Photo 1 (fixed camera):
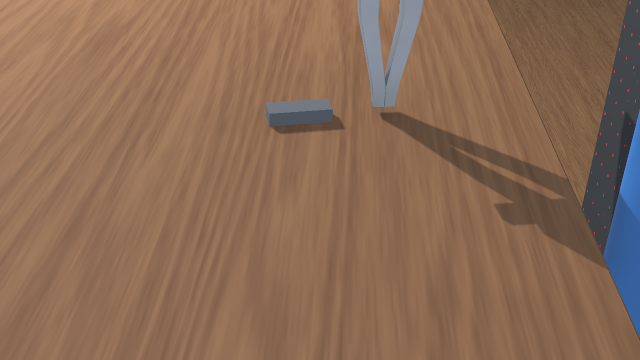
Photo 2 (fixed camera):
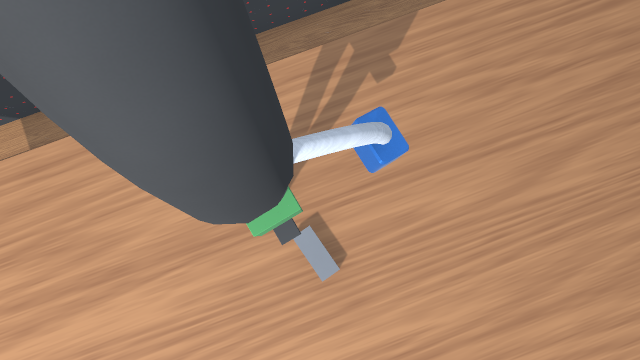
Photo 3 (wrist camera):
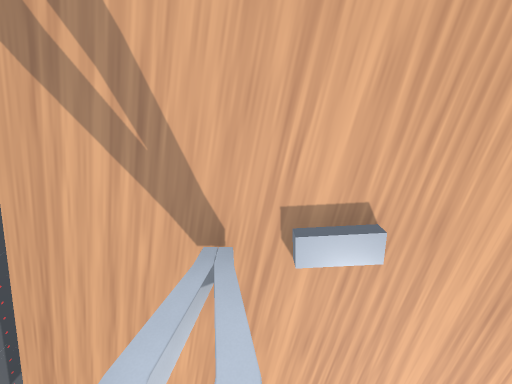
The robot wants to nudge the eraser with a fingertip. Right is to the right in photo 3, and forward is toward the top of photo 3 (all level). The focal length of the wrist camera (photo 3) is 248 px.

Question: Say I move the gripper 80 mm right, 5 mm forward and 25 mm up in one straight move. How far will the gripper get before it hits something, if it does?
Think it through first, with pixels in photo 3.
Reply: Path of the gripper's tip: (218, 256) to (372, 275)
Height above the table: 7 mm to 32 mm
Nothing is in the way.
Answer: All the way
